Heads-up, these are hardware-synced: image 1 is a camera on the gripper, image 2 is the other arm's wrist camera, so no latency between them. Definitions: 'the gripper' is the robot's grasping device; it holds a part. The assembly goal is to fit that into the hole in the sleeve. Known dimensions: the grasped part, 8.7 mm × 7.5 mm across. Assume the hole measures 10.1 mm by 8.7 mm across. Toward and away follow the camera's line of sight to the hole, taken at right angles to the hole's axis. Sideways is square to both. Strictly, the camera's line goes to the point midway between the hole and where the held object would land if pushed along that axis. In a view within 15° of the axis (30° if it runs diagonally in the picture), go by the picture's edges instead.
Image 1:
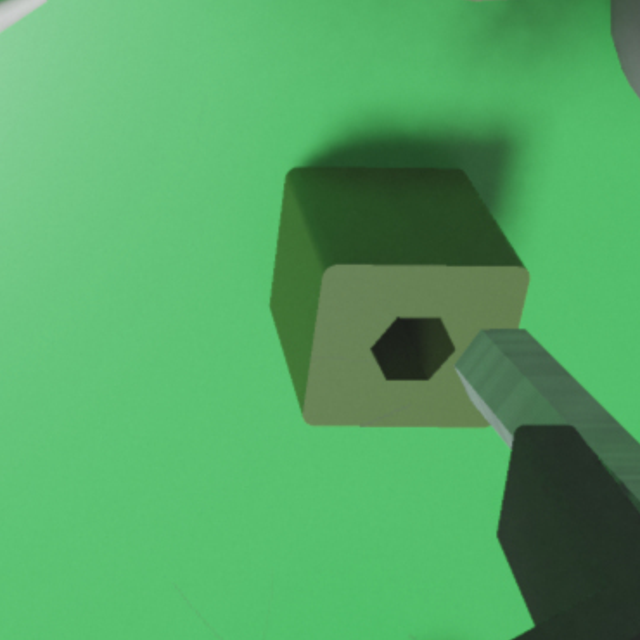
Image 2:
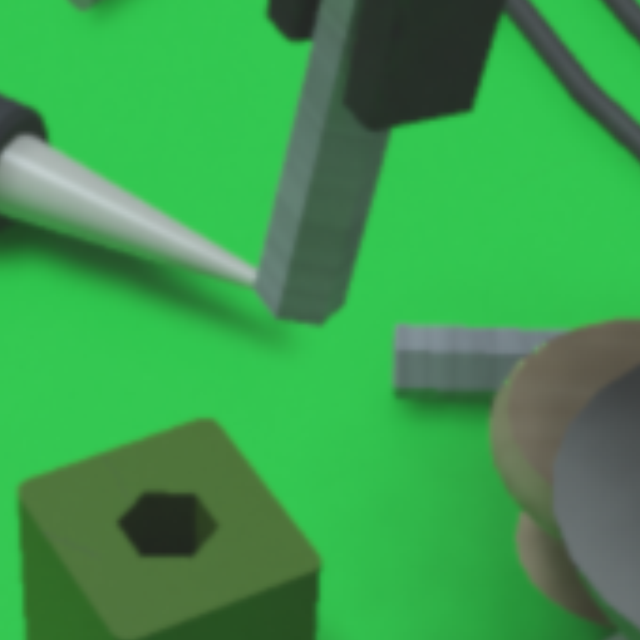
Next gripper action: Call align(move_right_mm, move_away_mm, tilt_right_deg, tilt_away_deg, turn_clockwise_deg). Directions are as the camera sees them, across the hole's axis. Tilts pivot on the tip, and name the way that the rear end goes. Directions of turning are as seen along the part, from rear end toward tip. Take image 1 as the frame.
align(-7.1, 11.3, -7, 7, 0)
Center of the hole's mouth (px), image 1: (413, 349)
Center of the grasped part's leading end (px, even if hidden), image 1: (496, 363)
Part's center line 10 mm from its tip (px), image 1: (535, 406)
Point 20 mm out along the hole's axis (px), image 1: (458, 450)
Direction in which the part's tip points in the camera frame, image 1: [-0.04, -0.37, 0.93]
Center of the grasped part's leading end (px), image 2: (298, 300)
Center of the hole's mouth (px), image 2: (167, 524)
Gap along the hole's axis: 24 mm
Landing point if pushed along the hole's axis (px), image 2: (289, 482)
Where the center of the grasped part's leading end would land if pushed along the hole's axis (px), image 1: (434, 248)
